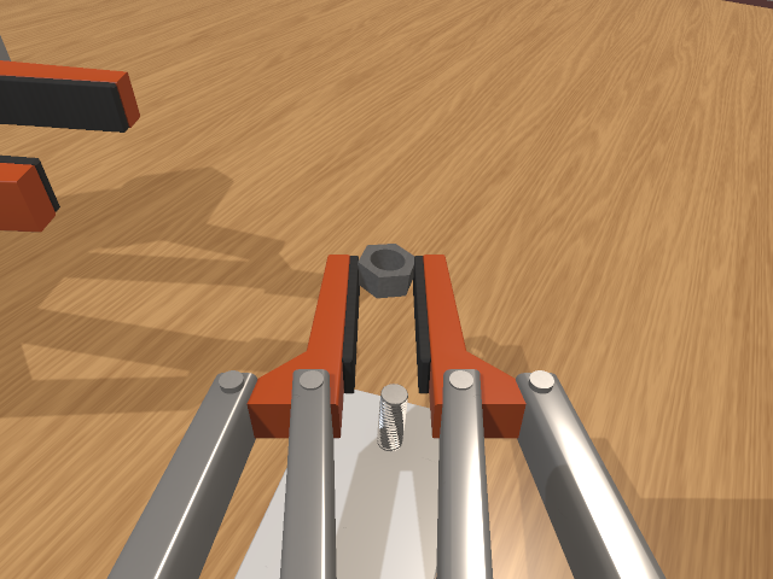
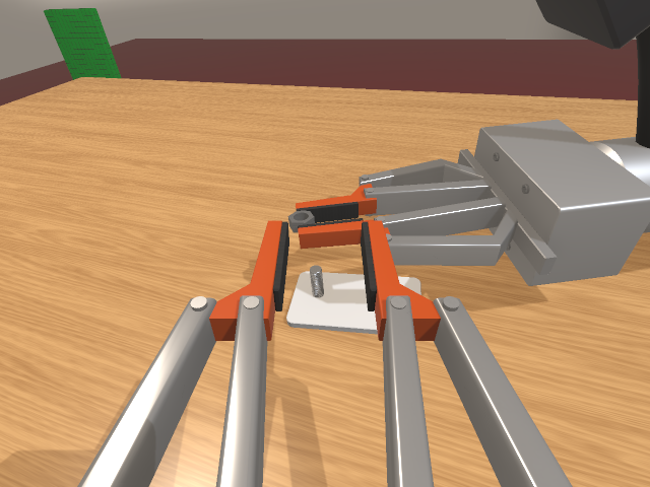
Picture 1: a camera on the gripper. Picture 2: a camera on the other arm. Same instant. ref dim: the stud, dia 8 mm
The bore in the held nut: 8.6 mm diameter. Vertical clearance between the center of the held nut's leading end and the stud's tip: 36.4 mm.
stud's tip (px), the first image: [394, 393]
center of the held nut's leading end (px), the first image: [384, 281]
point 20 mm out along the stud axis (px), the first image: [399, 343]
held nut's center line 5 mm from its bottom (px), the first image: [386, 265]
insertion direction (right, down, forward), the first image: [-0.06, 0.77, 0.64]
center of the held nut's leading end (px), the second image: [302, 226]
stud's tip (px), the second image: [315, 269]
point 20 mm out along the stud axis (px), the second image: [312, 243]
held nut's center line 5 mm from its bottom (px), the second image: [301, 219]
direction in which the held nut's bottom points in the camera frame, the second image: [0.07, 0.82, 0.57]
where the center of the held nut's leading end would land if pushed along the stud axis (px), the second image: [308, 275]
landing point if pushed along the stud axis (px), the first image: [377, 379]
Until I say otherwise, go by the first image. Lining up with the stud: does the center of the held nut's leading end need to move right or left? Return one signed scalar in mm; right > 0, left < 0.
5
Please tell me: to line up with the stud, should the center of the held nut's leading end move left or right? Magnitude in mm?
right, 5 mm
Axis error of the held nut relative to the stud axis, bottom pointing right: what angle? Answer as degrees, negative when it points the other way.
-2.6
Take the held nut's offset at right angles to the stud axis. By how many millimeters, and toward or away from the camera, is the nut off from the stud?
5 mm away from the camera.
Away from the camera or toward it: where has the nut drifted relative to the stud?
Away from it
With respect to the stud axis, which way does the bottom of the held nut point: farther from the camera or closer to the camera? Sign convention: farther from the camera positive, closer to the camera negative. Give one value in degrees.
-0.2
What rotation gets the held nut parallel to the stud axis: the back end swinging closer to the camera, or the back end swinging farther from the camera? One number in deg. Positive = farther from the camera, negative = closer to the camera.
-0.2
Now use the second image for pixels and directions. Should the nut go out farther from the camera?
Yes
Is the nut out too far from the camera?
No
